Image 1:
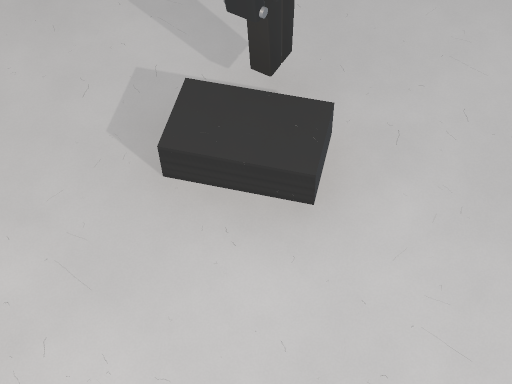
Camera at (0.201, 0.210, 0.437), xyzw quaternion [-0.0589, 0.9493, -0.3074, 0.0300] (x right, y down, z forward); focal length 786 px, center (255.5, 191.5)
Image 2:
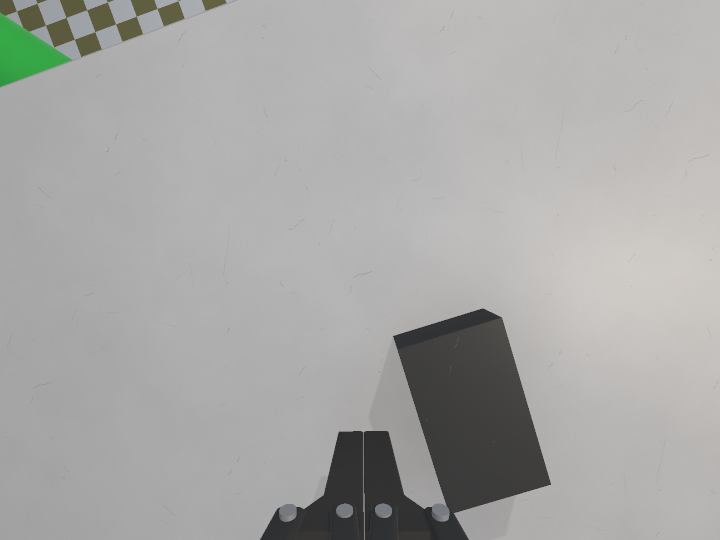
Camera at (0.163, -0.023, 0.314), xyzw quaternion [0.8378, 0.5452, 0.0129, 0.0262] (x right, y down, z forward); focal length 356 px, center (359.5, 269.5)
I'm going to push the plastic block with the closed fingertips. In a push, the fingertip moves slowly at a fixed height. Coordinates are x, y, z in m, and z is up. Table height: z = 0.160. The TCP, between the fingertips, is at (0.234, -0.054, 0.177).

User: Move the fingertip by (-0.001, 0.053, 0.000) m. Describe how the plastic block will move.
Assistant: It slides, and turns clockwise by about 25° (seen from above).

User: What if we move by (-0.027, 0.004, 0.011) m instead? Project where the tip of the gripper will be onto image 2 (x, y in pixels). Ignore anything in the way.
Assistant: (343, 392)
